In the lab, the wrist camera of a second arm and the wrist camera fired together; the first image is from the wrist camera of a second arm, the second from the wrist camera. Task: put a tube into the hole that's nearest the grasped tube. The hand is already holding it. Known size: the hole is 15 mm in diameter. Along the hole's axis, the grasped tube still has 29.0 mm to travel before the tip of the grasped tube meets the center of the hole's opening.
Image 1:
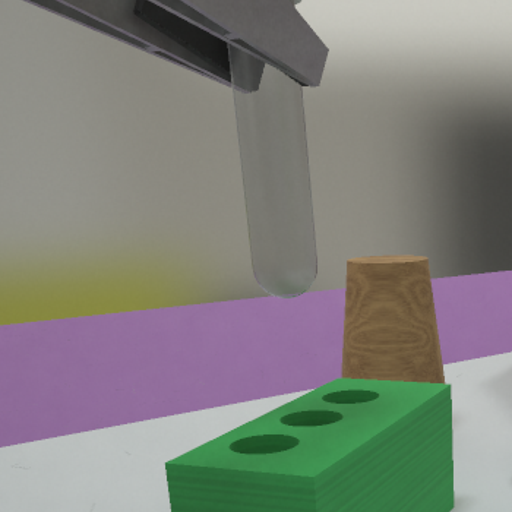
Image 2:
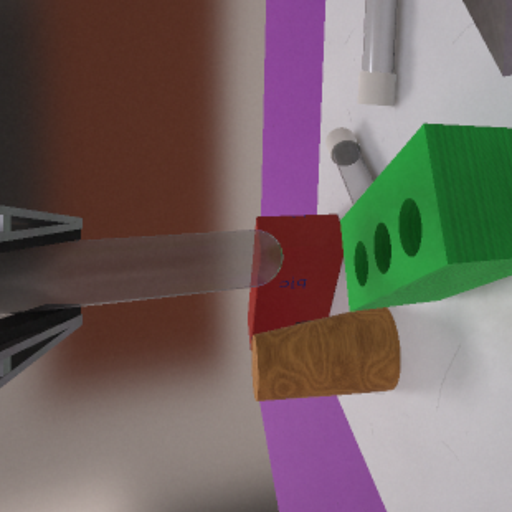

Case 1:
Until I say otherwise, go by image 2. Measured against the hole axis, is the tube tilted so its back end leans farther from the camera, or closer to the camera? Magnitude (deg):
0°
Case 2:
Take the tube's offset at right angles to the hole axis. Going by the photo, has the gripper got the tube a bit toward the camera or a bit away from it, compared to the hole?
A bit toward the camera, 4 mm.
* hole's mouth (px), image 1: (311, 418)
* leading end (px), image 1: (288, 297)
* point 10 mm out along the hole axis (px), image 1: (308, 376)
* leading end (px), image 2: (282, 255)
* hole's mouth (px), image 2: (382, 248)
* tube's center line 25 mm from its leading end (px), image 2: (172, 265)
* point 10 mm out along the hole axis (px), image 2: (348, 250)
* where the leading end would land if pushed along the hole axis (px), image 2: (387, 248)
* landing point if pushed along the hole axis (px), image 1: (298, 422)
